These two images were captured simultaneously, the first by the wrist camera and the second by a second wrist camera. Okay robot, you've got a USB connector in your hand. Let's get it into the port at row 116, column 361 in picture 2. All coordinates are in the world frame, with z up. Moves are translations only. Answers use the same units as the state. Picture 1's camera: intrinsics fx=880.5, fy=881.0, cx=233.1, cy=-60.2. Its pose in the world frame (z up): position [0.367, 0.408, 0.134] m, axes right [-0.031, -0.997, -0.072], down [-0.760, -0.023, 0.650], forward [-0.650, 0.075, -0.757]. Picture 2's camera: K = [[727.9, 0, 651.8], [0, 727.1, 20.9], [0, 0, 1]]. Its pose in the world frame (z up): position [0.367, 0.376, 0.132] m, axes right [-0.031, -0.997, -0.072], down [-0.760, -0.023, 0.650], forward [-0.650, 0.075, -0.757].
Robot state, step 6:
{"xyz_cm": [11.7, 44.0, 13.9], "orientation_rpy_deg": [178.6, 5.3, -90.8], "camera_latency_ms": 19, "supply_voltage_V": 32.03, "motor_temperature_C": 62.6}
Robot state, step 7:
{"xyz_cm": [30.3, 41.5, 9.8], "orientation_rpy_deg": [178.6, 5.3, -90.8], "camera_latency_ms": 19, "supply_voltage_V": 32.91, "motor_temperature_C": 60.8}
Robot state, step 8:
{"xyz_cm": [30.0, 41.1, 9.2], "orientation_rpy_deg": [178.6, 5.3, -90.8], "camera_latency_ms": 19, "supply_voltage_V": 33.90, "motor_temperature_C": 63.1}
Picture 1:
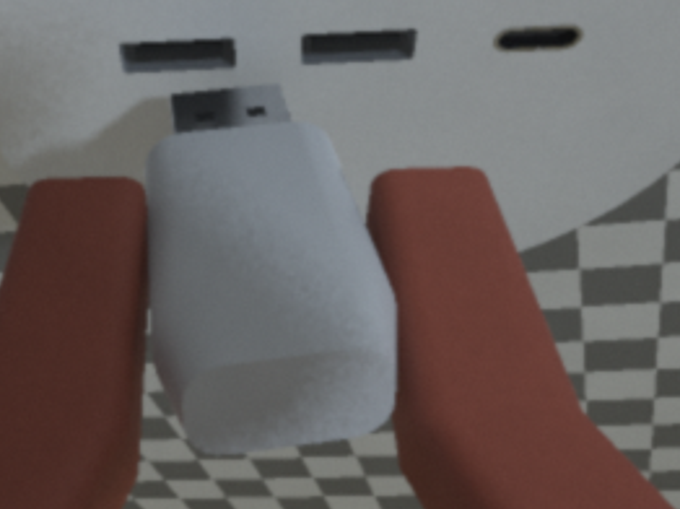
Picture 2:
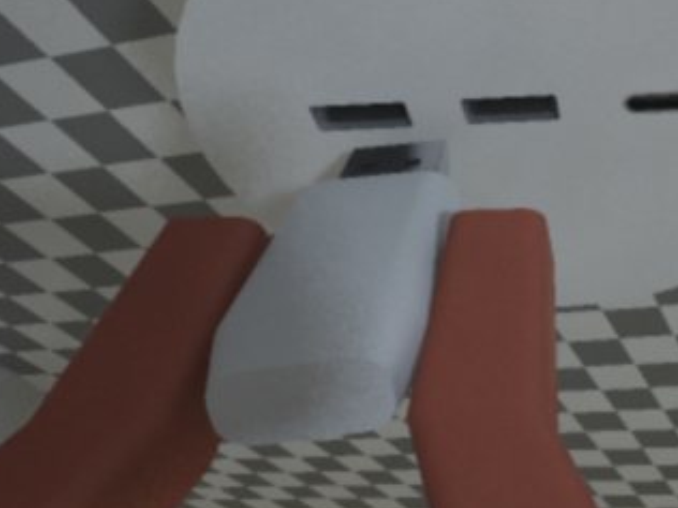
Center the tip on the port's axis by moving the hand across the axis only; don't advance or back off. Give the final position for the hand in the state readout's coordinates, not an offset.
[30.5, 41.6, 9.3]
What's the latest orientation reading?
[178.6, 5.3, -90.8]
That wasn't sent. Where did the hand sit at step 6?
[11.7, 44.0, 13.9]
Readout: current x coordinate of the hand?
30.0 cm
